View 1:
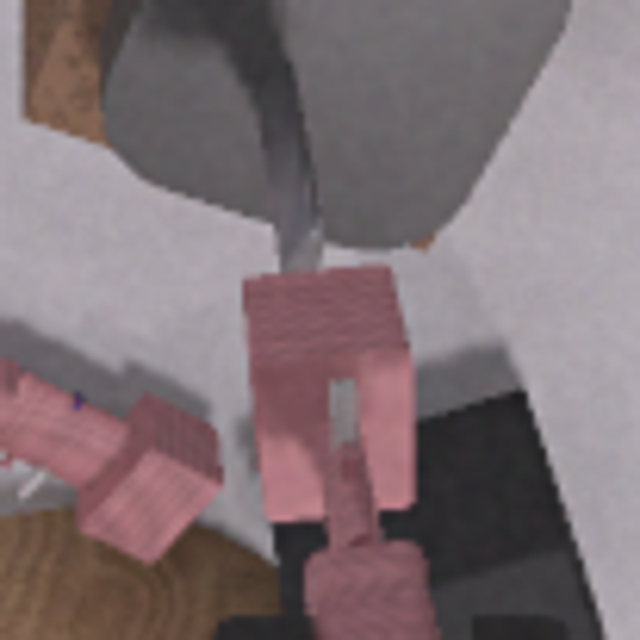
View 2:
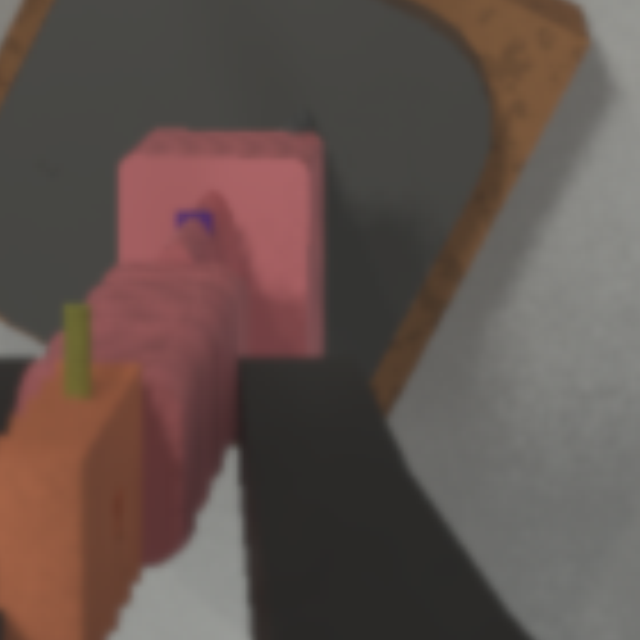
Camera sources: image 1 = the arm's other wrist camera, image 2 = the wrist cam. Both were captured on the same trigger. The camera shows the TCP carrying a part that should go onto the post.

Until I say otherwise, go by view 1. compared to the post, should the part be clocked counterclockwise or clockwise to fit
clockwise
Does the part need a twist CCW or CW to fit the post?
It needs a 26.8° twist CW.
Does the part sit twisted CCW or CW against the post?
It sits twisted 26.8° CCW.
